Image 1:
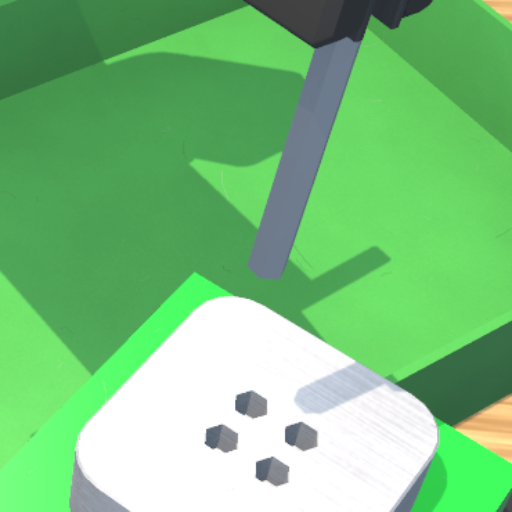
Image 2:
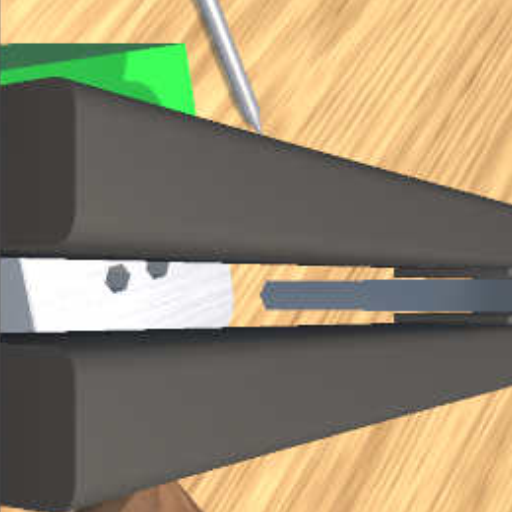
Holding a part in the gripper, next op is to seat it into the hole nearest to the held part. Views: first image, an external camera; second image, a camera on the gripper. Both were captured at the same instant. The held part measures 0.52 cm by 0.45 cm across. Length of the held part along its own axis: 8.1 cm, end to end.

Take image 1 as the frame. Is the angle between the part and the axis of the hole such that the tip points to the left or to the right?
Left
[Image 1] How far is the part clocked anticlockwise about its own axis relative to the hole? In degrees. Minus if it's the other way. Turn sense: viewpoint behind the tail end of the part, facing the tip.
-17
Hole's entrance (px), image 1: [221, 439]
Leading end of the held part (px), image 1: [265, 268]
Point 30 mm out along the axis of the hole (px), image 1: [252, 308]
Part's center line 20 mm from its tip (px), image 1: [303, 150]
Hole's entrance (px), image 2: [117, 278]
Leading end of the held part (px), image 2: [270, 295]
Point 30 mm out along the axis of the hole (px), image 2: [240, 297]
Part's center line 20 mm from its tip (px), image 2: [367, 295]
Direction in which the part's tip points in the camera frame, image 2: [-0.85, 0.00, 0.53]
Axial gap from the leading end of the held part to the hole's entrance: 37.0 mm
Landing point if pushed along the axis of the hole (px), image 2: [116, 272]
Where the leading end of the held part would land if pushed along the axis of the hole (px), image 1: [225, 433]
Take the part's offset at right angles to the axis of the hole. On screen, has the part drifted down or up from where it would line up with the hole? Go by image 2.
Up
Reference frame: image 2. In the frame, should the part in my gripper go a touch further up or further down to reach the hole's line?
down
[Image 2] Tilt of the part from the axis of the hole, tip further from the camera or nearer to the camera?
Further
